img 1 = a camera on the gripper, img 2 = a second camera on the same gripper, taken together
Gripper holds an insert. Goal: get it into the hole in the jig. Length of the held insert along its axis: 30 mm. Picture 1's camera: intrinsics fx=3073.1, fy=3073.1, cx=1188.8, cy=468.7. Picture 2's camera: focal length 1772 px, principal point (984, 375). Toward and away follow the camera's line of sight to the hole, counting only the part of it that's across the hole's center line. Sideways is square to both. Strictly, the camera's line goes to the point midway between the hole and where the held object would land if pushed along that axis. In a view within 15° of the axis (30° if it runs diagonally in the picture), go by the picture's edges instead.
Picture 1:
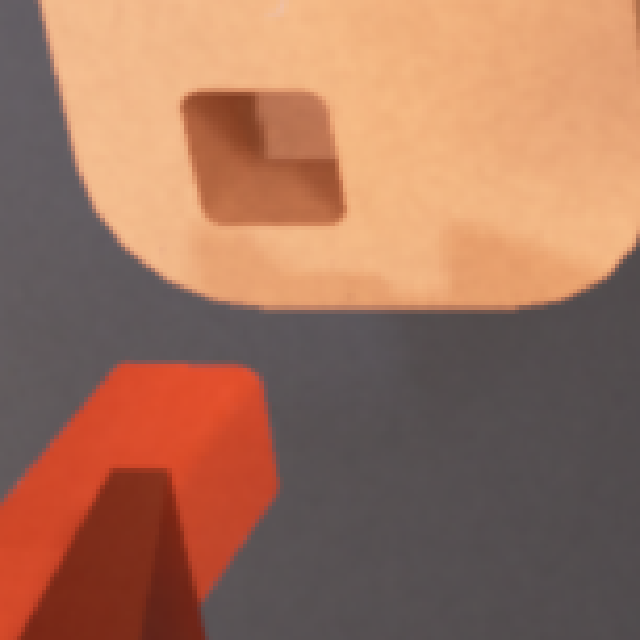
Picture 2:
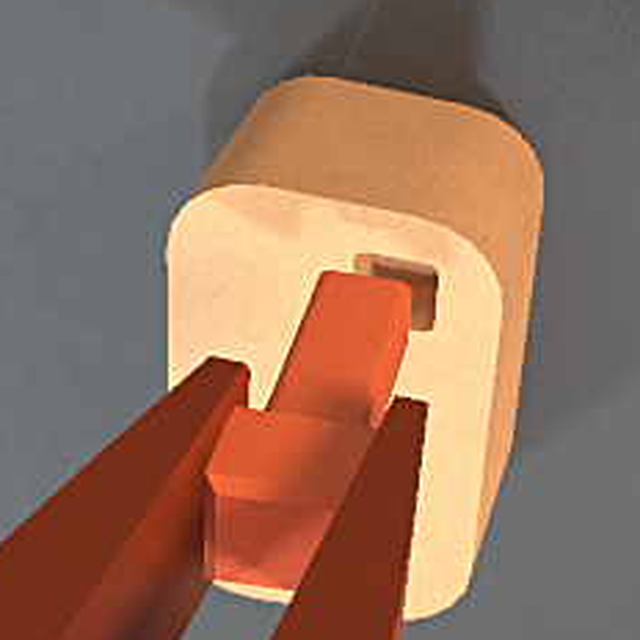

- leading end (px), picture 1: (197, 430)
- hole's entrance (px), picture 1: (264, 159)
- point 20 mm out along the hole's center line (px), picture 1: (144, 341)
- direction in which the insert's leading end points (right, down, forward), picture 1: [0.08, -0.49, 0.87]
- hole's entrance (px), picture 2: (394, 292)
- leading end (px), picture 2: (364, 310)
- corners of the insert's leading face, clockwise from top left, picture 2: (319, 266), (413, 282), (407, 352), (316, 337)
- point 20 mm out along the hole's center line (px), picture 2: (337, 416)
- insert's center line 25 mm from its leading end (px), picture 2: (293, 505)
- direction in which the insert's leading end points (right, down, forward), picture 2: [-0.06, -0.62, 0.78]
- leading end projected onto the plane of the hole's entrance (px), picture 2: (406, 223)
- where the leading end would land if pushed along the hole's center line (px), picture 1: (279, 291)

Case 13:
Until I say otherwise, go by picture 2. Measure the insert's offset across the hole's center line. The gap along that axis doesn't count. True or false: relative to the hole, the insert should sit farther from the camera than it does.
True

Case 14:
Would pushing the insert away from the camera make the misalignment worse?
No

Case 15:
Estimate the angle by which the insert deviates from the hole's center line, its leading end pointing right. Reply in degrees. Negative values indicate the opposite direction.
-3

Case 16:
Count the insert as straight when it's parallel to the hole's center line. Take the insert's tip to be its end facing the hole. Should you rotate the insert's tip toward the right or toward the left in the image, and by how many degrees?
Toward the right, 3°

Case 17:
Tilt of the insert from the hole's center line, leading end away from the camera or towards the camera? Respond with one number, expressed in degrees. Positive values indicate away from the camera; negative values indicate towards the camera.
-2

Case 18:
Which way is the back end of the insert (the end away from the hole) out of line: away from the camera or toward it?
Away from the camera
